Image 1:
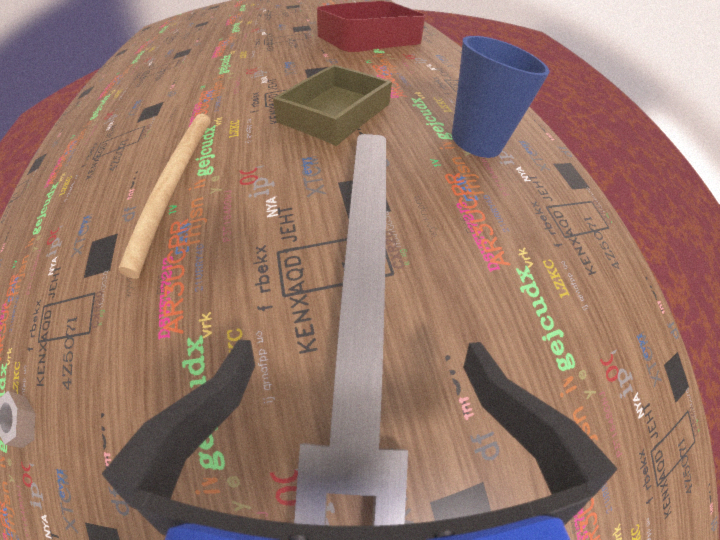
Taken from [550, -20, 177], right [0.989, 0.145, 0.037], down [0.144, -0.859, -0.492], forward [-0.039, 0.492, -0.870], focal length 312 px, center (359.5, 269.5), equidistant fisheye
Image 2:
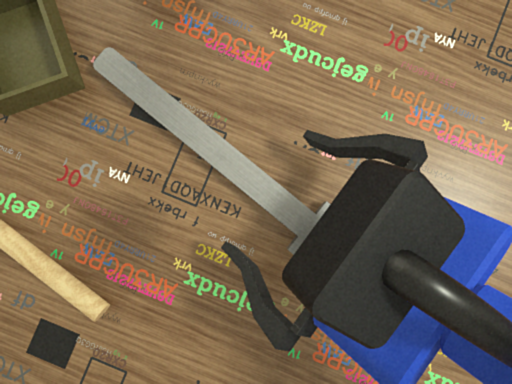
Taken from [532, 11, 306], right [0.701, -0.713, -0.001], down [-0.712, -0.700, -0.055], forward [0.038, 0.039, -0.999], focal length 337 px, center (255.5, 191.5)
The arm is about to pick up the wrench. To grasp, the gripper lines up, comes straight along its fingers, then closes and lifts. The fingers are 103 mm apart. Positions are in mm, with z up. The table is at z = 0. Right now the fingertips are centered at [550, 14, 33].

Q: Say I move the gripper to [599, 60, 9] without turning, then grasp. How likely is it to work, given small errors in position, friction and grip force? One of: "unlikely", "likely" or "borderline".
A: unlikely

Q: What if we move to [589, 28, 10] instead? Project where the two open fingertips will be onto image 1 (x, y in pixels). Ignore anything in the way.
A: [339, 354] and [512, 349]

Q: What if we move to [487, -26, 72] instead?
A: [81, 378] and [312, 418]

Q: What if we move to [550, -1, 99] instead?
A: [179, 344] and [538, 347]

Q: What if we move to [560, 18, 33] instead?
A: [274, 351] and [484, 351]

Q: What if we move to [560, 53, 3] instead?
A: [298, 307] and [464, 309]

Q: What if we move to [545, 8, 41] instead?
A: [234, 359] and [459, 363]

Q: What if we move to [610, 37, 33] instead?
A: [382, 330] and [558, 324]
